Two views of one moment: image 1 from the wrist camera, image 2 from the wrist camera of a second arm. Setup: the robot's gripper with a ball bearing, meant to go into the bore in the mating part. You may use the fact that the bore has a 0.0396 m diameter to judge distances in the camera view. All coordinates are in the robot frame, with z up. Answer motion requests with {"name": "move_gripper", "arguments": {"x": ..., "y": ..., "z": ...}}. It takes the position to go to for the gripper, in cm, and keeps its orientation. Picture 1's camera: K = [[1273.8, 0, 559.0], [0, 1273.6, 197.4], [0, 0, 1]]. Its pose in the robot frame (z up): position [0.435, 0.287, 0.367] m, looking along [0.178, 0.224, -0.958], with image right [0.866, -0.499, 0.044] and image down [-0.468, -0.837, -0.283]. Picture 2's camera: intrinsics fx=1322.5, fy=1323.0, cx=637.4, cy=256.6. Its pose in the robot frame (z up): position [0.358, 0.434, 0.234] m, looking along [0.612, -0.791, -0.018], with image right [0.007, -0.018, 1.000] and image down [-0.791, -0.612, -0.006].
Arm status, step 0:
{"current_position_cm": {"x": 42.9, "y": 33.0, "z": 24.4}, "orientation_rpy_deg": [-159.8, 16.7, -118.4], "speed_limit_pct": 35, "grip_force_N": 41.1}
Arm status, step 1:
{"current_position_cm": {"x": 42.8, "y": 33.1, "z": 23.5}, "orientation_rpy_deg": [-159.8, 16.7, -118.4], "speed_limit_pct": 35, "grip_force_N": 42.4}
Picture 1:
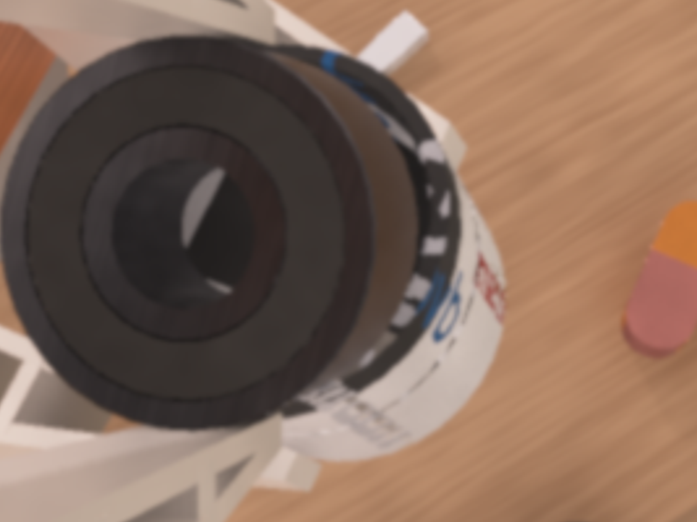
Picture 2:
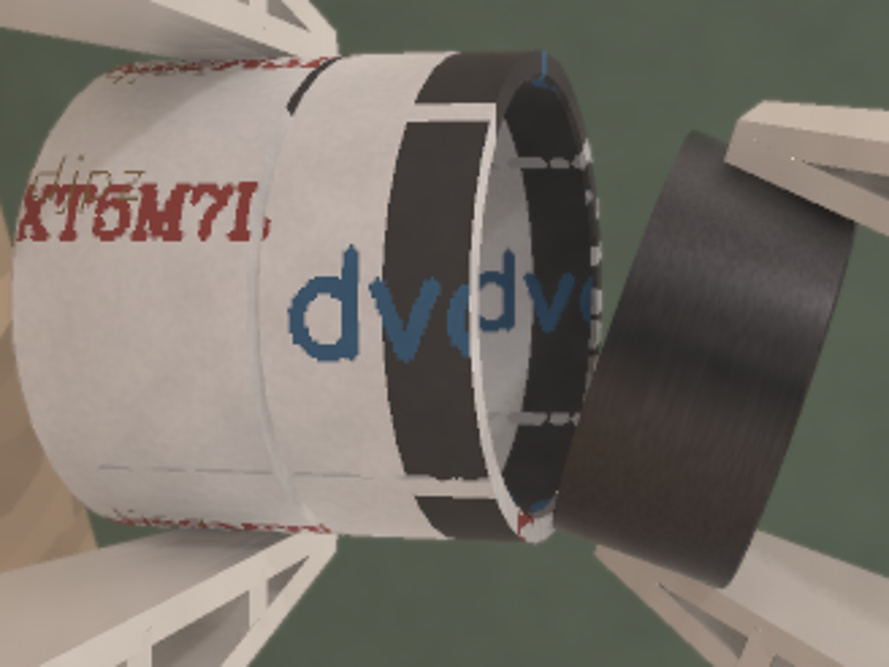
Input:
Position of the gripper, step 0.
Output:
{"x": 42.9, "y": 33.0, "z": 24.4}
